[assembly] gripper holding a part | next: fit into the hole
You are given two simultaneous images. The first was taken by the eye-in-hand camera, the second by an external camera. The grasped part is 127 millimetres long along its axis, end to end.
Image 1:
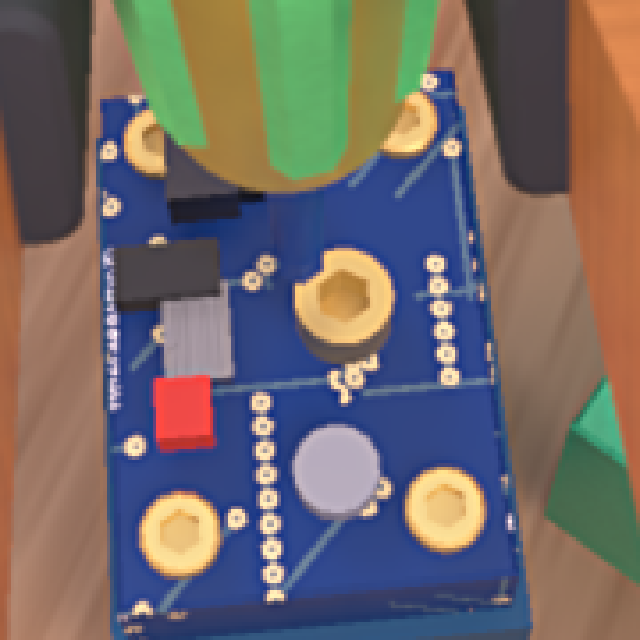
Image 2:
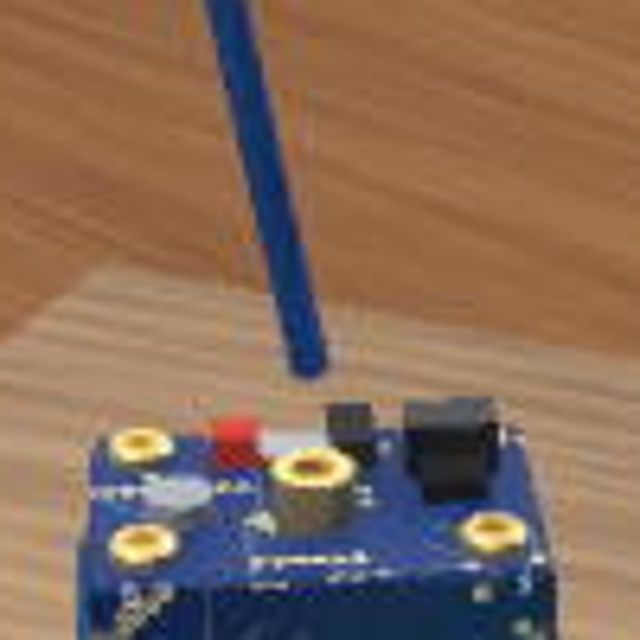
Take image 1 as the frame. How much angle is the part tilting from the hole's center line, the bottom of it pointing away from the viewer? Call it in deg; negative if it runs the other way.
+11
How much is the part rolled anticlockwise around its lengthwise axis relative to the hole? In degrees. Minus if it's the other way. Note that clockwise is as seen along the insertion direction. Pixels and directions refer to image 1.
0
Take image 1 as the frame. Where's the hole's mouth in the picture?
(343, 295)
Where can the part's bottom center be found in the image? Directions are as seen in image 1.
(300, 261)
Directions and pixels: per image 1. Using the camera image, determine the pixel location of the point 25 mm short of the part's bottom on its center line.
(295, 204)
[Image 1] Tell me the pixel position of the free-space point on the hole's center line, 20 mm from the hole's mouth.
(341, 207)
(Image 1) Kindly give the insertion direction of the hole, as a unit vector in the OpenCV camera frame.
[0.00, 0.54, 0.84]
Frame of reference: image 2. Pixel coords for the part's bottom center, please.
(311, 373)
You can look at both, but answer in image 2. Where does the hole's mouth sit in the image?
(313, 467)
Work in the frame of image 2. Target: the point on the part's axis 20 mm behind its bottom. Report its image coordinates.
(269, 191)
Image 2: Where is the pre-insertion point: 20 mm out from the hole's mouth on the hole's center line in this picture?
(310, 283)
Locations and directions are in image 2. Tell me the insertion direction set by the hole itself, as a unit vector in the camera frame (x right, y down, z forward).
[0.01, 0.92, 0.38]
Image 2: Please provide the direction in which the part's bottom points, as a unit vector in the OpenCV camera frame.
[0.20, 0.90, 0.38]
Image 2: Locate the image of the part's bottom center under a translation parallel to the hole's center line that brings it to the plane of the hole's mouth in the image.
(312, 452)
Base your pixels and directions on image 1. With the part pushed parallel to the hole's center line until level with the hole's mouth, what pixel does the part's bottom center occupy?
(303, 297)
